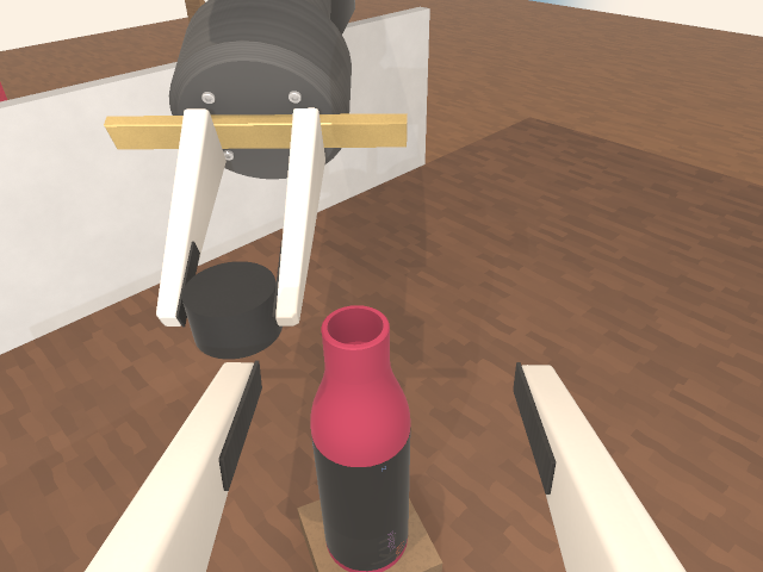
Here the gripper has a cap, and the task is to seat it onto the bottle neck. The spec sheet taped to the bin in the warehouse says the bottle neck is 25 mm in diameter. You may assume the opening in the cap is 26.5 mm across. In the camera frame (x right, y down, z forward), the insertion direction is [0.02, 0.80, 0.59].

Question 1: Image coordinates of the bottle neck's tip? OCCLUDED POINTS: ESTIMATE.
(355, 325)

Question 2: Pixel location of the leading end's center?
(239, 329)

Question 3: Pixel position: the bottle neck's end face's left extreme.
(322, 330)

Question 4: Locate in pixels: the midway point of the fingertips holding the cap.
(227, 322)

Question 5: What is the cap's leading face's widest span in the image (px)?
90

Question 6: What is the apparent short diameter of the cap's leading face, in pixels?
55

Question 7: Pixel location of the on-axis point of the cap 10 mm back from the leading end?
(234, 307)

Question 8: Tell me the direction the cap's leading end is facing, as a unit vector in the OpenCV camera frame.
[0.03, 0.80, 0.60]
